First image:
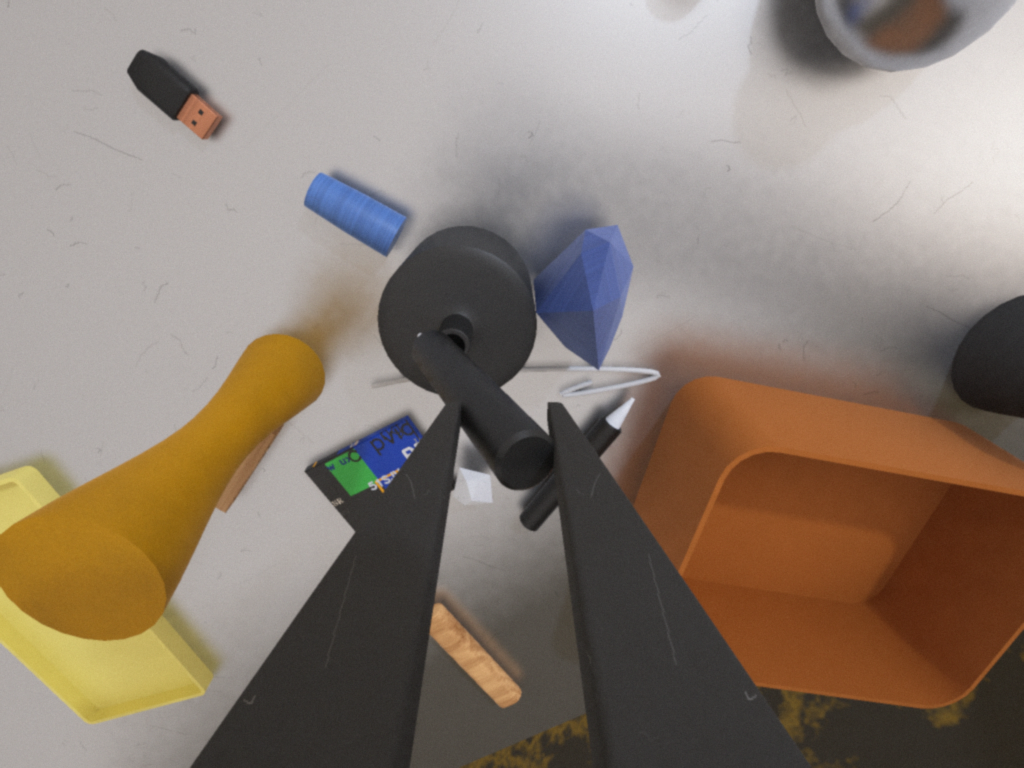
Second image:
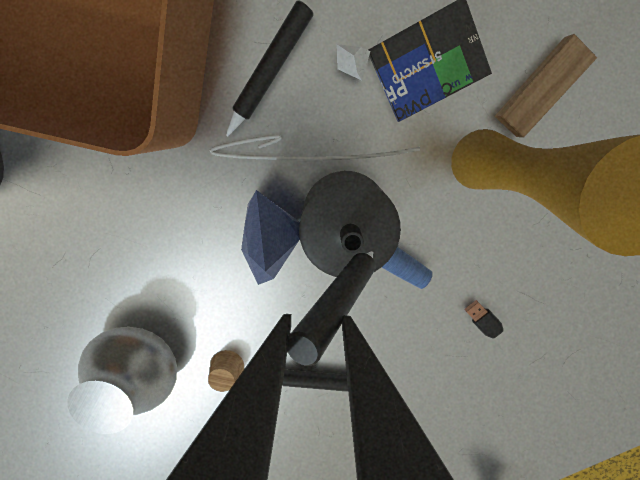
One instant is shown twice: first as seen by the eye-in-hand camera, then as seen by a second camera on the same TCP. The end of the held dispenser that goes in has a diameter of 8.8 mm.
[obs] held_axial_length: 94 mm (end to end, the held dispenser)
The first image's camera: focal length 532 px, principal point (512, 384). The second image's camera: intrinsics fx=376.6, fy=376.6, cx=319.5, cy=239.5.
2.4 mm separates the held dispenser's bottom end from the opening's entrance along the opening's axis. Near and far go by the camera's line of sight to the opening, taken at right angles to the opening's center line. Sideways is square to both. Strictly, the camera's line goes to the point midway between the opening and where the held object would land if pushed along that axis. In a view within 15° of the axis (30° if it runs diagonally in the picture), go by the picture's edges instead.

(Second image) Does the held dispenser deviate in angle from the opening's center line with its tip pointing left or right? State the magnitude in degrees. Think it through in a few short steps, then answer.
Tip at (371, 252)
50 mm back along its center line: (343, 292)
If it were straight, that would be at (386, 291)
The difference has a component of 41.4 px left
At about 2.32 px/mm, that's 41.4 / 2.32 = 17.8 mm
Its back end leans asin(17.8 / 50) = 21° that way, so its tip points right
Answer: Right, 21°
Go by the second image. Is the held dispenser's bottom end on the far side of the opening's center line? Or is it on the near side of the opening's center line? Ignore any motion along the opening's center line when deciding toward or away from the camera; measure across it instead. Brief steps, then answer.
The second image: tip at (371, 252), opening at (352, 242)
The first image: tip at (420, 335), opening at (452, 346)
Let g be the gap along the axis, d the offset away from the second image's camera, and s the offset to the right in the second image
s ≈ 8.3 mm
In the second image it looks 7.9 mm out along the axis: 0.31 g + 0.95 d - 0.06 s = 7.9
In the first image it looks -0.5 mm out along the axis: 0.36 g - 0.75 d + 0.56 s = -0.5
Solving: g = 2.5 mm, d = 8.0 mm
Answer: Far side
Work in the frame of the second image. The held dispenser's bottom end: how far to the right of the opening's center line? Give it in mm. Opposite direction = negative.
8.3
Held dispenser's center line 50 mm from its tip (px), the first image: (461, 384)
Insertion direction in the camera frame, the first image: [-0.01, -0.41, 0.91]
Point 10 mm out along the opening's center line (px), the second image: (354, 248)
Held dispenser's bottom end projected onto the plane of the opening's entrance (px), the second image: (371, 251)
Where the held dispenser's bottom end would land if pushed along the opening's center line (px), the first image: (421, 333)
